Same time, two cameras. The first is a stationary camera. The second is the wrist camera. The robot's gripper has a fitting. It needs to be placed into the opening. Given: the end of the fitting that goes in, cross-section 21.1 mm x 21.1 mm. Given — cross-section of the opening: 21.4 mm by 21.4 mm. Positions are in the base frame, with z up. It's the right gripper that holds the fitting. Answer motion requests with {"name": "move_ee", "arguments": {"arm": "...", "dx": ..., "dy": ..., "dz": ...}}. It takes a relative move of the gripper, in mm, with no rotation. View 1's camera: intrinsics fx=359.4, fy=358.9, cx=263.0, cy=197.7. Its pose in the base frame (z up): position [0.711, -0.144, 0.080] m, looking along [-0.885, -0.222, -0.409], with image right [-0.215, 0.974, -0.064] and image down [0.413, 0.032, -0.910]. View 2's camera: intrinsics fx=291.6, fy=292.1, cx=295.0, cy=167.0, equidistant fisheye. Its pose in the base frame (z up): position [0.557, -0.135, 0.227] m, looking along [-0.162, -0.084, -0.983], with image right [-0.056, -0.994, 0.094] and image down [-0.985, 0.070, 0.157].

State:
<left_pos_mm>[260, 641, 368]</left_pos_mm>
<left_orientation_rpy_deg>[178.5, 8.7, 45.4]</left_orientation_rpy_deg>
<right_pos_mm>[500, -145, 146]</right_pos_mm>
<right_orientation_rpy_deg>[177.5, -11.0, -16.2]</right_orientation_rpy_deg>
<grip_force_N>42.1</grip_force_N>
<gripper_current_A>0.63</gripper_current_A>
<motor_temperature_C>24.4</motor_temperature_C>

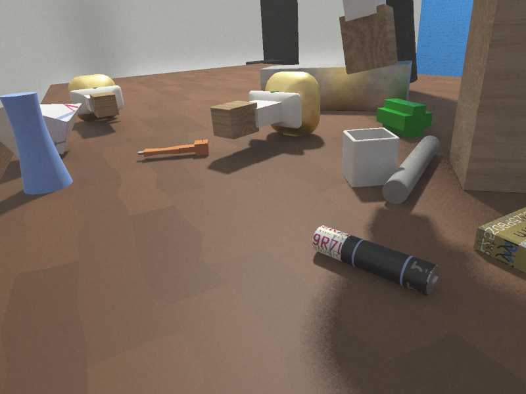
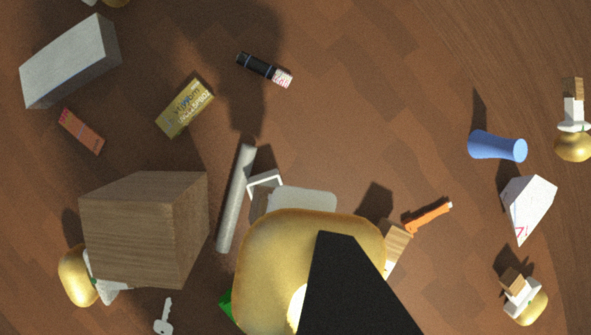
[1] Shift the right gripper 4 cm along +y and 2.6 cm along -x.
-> {"name": "move_ee", "arguments": {"arm": "right", "dx": -26, "dy": 40, "dz": 0}}
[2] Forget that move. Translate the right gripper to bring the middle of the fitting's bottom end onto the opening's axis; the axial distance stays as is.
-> {"name": "move_ee", "arguments": {"arm": "right", "dx": -4, "dy": 1, "dz": 0}}
